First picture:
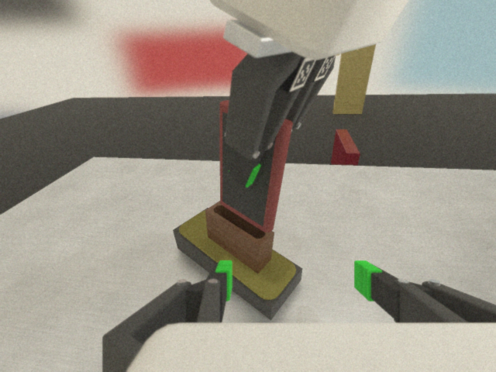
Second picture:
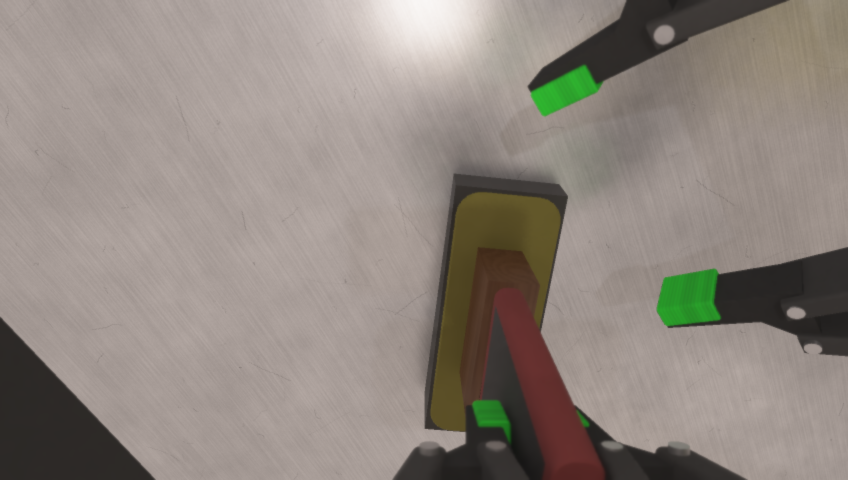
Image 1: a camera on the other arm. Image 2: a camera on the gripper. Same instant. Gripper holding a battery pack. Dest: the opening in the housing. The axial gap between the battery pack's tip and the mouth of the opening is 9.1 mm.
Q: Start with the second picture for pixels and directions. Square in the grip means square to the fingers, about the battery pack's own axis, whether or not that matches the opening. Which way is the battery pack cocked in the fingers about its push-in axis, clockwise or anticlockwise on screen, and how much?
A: clockwise, 5°
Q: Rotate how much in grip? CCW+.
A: +5°
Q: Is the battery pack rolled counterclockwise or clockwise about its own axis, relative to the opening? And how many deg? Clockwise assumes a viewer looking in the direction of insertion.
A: Counterclockwise, 1°
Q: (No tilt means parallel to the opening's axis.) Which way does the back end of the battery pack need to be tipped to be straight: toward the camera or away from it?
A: The back end needs to be tipped away from the camera.
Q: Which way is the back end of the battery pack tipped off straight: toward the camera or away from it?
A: The back end is tipped toward the camera.
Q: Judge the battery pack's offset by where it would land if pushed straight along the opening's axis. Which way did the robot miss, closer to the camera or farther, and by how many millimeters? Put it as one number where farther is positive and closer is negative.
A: -7 mm
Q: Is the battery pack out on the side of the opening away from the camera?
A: No
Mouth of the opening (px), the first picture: (238, 220)
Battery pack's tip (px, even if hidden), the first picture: (245, 214)
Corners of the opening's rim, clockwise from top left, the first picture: (211, 209), (220, 203), (267, 232), (259, 240)
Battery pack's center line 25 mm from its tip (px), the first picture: (247, 191)
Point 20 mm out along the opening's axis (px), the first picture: (238, 203)
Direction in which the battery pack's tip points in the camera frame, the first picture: [-0.06, 0.81, 0.59]
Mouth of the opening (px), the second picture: (501, 356)
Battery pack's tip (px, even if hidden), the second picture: (500, 355)
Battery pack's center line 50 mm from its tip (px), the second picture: (524, 443)
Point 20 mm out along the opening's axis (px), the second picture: (509, 386)
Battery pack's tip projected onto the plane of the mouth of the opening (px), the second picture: (496, 343)
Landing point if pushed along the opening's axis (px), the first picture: (245, 222)
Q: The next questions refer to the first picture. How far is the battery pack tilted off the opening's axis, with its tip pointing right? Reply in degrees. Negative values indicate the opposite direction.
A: -2
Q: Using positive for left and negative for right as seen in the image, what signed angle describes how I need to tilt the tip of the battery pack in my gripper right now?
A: -2°
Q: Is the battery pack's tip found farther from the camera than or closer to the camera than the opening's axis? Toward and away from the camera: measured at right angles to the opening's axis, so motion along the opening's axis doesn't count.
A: Closer
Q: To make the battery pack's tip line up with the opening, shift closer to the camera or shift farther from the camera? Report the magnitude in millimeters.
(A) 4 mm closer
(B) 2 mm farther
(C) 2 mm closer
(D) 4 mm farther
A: B
